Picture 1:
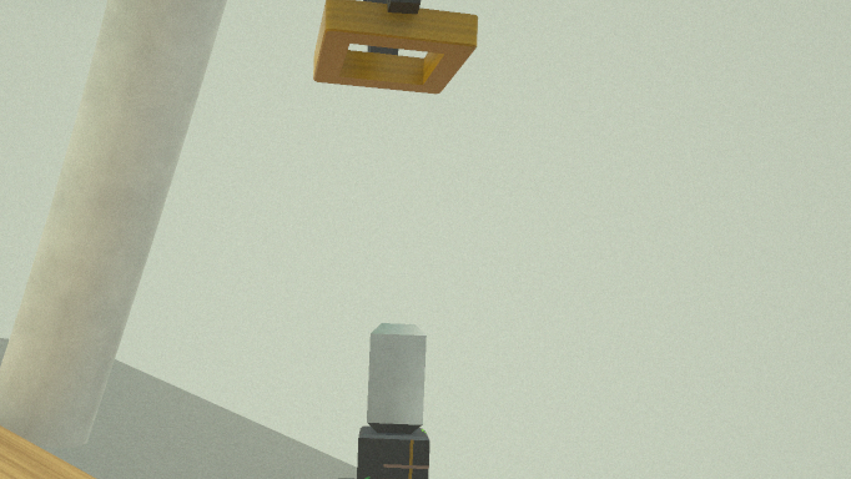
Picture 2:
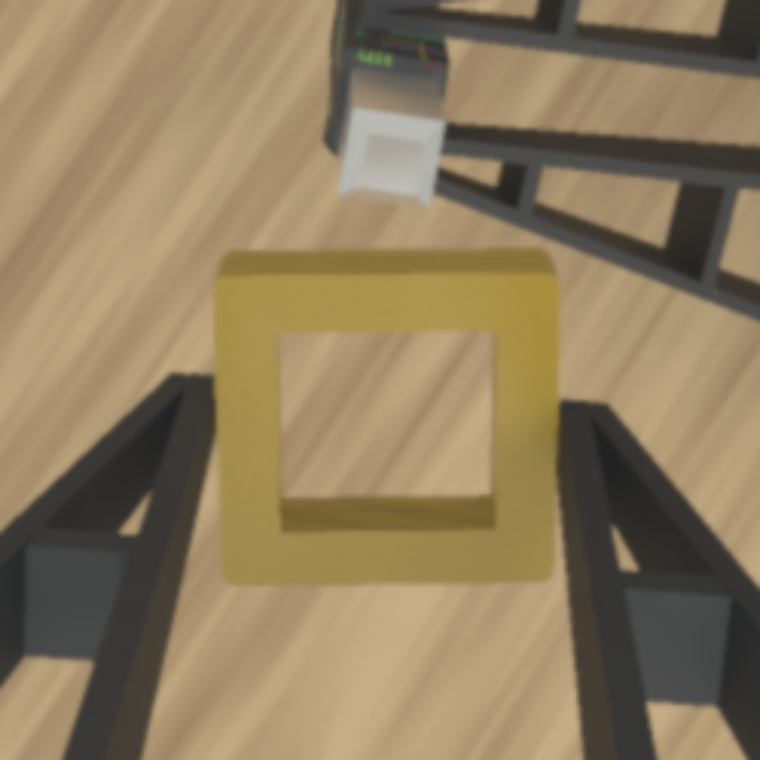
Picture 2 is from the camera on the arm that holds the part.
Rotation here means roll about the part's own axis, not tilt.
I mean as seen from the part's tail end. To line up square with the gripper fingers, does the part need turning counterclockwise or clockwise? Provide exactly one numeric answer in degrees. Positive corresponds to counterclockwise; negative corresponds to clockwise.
-4
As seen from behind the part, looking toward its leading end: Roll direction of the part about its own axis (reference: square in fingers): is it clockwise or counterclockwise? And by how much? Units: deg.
4° counterclockwise
